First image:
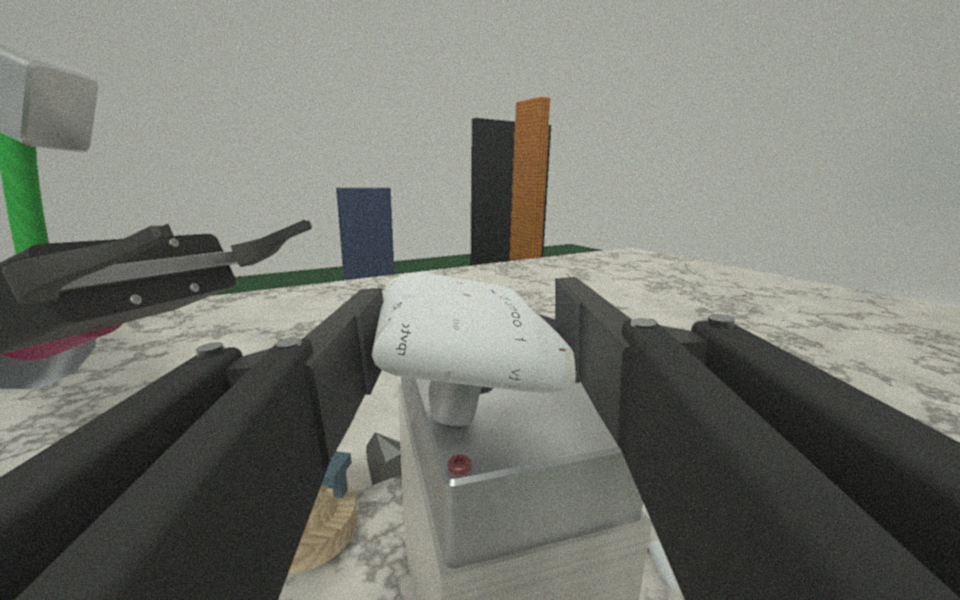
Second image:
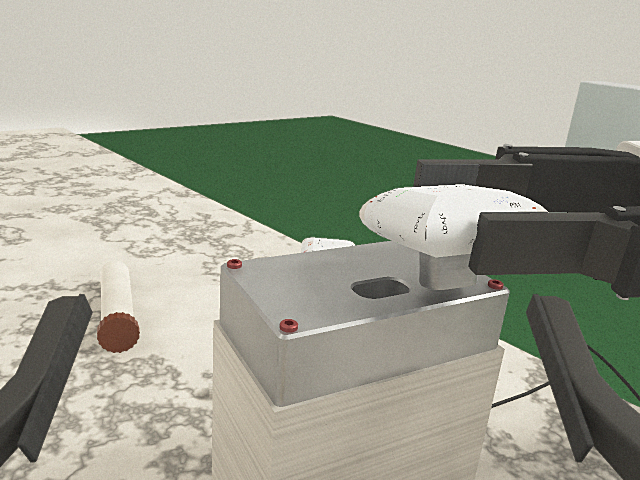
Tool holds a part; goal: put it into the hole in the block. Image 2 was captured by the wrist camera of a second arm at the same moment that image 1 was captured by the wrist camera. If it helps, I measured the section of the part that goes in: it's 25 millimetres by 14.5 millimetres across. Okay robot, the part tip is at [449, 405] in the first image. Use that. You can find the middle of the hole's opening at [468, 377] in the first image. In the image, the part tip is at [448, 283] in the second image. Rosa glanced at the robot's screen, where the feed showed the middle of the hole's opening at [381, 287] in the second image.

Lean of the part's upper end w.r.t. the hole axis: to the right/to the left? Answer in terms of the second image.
left
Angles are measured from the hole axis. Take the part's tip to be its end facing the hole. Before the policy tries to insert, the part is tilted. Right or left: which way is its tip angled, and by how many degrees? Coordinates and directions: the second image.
Right, 7 degrees
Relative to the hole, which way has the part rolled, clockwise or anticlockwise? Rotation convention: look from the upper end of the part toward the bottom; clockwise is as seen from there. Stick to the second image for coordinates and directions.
clockwise
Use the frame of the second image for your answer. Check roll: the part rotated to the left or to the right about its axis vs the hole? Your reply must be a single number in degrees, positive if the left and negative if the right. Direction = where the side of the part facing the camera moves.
7
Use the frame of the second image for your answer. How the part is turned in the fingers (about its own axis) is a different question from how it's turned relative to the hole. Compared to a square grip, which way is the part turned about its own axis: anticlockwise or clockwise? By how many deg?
anticlockwise, 9°
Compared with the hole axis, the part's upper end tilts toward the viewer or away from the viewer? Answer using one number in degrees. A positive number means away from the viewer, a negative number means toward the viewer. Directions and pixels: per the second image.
9
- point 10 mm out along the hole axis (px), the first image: [468, 355]
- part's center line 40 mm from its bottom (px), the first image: [474, 292]
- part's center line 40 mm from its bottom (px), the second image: [450, 190]
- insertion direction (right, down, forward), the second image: [-0.08, 0.93, 0.37]
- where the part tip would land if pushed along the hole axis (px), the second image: [446, 292]
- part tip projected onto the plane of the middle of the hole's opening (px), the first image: [449, 416]
